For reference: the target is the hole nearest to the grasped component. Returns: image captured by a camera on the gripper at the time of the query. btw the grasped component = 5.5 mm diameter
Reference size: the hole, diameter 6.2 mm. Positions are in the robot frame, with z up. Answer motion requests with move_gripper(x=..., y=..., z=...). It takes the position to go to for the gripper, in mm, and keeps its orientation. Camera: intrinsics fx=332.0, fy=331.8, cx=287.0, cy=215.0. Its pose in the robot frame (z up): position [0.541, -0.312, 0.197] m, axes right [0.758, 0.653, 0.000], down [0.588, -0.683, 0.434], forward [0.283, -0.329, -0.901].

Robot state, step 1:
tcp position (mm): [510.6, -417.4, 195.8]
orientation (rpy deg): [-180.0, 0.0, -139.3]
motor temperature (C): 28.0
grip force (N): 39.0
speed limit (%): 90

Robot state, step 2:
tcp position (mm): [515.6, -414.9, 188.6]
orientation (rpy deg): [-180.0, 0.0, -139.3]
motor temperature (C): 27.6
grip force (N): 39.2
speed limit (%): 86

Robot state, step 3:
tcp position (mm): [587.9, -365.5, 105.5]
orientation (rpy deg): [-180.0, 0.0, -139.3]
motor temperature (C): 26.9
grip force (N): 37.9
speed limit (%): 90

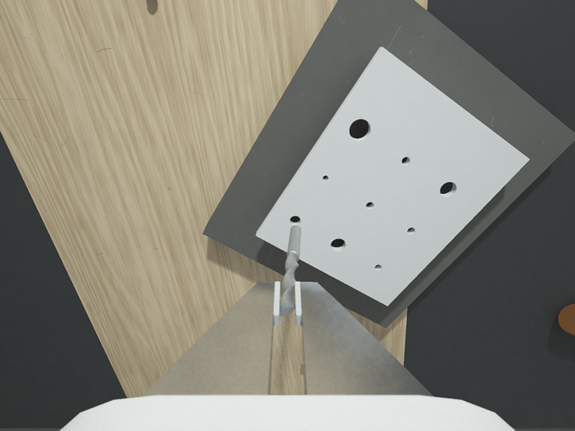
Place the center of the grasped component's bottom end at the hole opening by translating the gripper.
move_gripper(x=590.4, y=-368.3, z=88.3)

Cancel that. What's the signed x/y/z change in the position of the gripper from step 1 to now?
[77.3, 51.9, -90.3]
